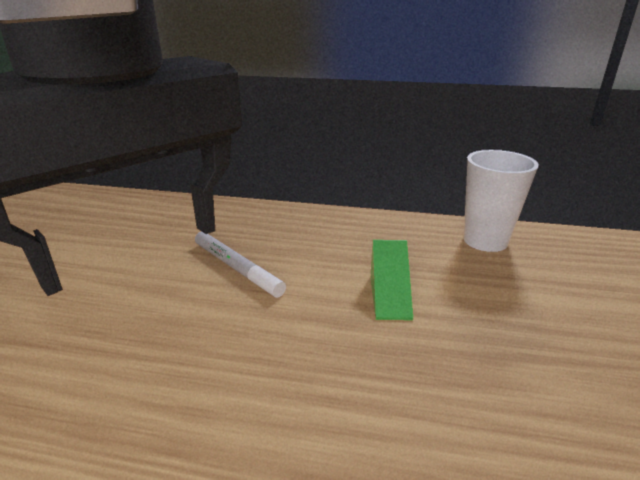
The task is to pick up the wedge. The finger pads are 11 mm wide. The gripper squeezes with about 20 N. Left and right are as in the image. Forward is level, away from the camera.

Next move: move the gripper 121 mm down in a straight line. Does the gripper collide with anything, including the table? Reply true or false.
false
